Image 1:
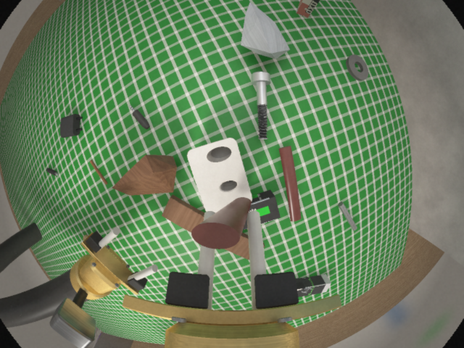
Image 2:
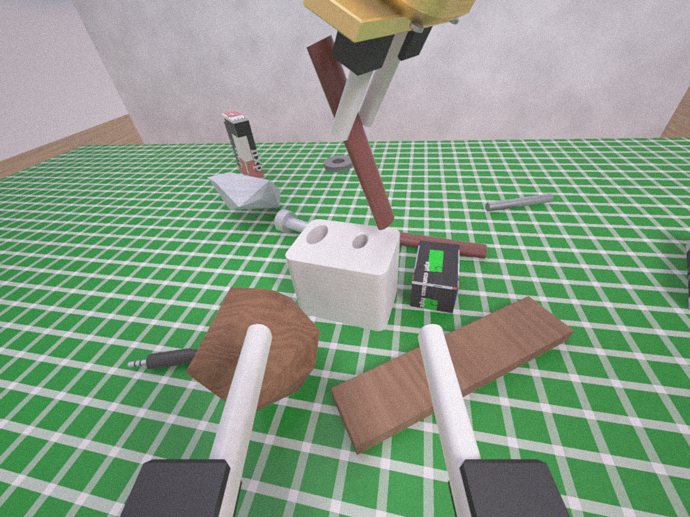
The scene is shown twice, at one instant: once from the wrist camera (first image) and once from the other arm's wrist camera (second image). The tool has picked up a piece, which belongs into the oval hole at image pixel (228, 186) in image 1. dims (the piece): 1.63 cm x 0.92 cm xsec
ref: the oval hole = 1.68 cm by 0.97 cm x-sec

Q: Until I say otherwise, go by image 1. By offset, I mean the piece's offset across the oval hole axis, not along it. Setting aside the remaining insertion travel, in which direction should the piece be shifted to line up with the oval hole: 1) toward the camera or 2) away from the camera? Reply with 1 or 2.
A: 1
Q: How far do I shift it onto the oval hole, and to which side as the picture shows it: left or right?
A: 12.2 mm to the left
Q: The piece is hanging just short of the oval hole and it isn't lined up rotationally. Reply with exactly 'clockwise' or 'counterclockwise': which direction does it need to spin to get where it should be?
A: counterclockwise
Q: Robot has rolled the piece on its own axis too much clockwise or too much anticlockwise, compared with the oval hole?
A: clockwise
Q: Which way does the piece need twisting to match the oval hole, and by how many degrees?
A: Counterclockwise, 16°
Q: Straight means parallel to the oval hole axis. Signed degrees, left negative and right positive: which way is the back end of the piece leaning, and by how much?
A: -8°
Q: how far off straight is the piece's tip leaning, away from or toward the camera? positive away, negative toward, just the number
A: +16°
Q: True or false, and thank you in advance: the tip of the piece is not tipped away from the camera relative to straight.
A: False
